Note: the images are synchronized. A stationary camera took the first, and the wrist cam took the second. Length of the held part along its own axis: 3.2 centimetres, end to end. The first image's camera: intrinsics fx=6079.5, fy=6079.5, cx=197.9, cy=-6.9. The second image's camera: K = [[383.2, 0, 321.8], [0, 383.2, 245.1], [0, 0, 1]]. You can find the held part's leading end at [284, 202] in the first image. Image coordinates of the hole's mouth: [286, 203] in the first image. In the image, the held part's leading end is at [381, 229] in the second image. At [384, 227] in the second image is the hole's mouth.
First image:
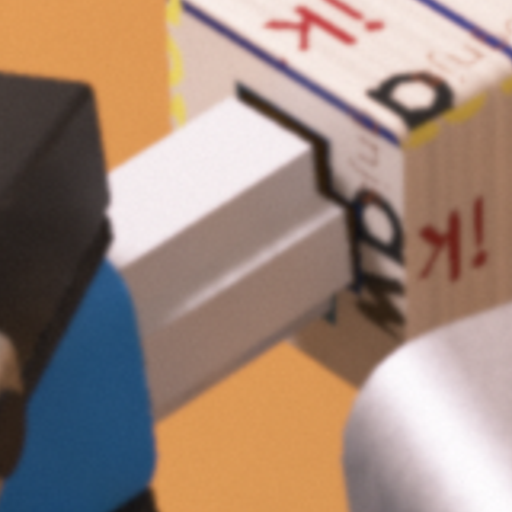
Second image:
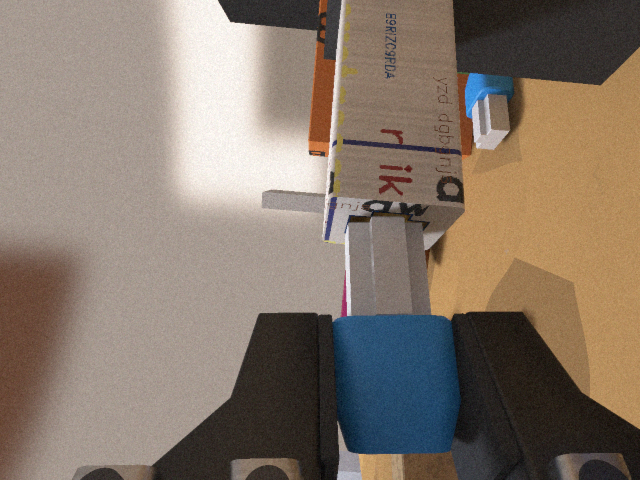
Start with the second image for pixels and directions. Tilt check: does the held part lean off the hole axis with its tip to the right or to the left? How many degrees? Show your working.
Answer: Tip at [381, 229]
30 mm back along its center line: [394, 430]
If it were straight, that would be at [377, 429]
The difference has a component of 17.4 px to the right
At about 7.33 px/mm, that's 17.4 / 7.33 = 2.4 mm
Its tail end leans asin(2.4 / 30) = 5° that way, so its tip points to the left
So: 5° left
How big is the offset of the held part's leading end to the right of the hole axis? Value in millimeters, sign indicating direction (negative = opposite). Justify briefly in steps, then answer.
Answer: Tip at [381, 229], hole at [384, 227]
Gap along the axis ≈ 0.6 mm
Pushed straight in, it lands at [381, 226]
Its miss has a component of 3.5 px to the left
Scale that way ≈ 6.1 px/mm
Offset = 3.5 / 6.1 = 0.6 mm
So: -0.6
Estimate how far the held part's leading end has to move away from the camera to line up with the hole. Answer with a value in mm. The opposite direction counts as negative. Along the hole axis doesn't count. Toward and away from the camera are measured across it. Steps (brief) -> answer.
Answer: The second image: tip at [381, 229], hole at [384, 227]
The first image: tip at [284, 202], hole at [286, 203]
Let g be the gap along the axis, d the offset away from the second image's camera, and s the offset to the right in the second image
s ≈ -0.6 mm
In the second image it looks 0.3 mm out along the axis: 0.92 g + 0.38 d = 0.3
In the first image it looks -0.1 mm across the axis (down is positive): -0.55 d + 0.83 s = -0.1
Solving: g = 0.6 mm, d = -0.7 mm
So: 0.7
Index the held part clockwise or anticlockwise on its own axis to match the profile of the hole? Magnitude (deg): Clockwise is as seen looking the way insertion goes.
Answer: 1° clockwise
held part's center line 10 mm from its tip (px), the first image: [148, 289]
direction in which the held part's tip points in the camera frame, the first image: [0.75, -0.46, 0.47]
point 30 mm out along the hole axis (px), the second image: [381, 424]
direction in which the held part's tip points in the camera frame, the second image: [-0.01, -0.94, 0.33]
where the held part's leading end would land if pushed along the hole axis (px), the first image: [292, 197]
